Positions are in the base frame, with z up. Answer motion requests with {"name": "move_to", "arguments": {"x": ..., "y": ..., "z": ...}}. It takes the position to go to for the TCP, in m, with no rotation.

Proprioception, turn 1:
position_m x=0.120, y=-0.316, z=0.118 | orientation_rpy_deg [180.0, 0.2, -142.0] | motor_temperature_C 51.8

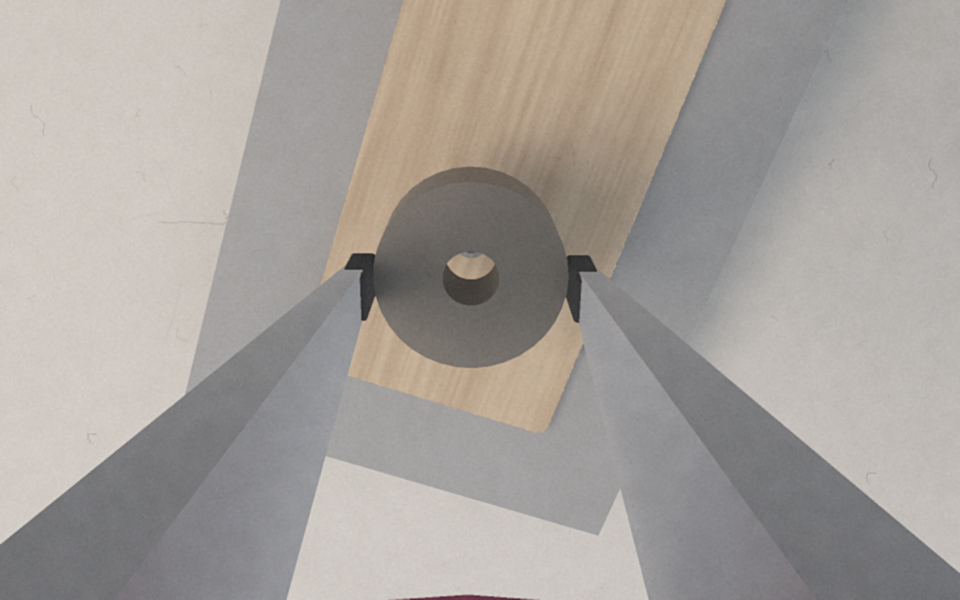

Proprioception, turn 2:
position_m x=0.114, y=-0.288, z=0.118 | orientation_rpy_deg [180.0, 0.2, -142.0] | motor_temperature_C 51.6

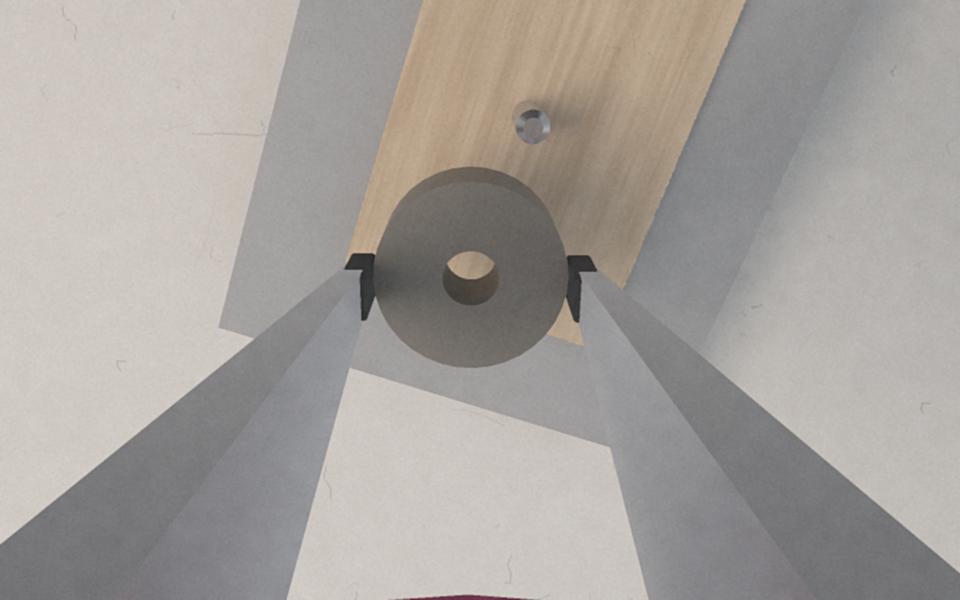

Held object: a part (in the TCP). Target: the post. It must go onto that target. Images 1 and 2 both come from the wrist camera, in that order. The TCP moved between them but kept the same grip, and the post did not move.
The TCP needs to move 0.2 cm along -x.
{"name": "move_to", "arguments": {"x": 0.112, "y": -0.288, "z": 0.118}}
